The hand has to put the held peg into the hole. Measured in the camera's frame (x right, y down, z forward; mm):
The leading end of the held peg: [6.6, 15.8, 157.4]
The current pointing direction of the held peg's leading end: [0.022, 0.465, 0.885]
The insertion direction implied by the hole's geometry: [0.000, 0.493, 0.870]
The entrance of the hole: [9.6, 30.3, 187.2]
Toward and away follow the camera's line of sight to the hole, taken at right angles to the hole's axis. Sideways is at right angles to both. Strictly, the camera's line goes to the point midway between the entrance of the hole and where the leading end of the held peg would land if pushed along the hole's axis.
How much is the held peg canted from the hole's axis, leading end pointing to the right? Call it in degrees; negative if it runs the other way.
1
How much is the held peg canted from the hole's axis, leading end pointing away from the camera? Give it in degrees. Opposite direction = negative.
2
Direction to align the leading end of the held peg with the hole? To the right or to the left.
Right
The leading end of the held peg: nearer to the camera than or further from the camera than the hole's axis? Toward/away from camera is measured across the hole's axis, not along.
Nearer
